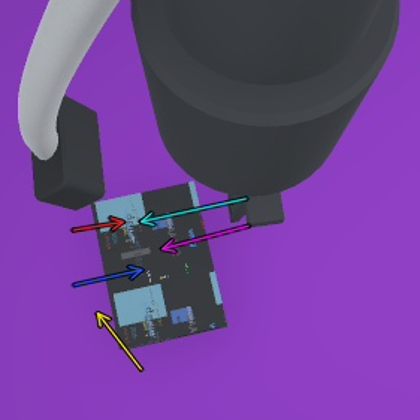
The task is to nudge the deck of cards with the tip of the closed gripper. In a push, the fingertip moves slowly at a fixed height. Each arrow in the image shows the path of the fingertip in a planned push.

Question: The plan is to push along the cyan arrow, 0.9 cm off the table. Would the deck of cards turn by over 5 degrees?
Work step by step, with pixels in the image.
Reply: The push goes from [246, 198] to [141, 221].
In the image, it goes mostly left.
The center of mass is at [159, 266].
The push's line passes above the center of mass.
Pushing left, above the center of mass, turns it counterclockwise.
Answer: Yes.
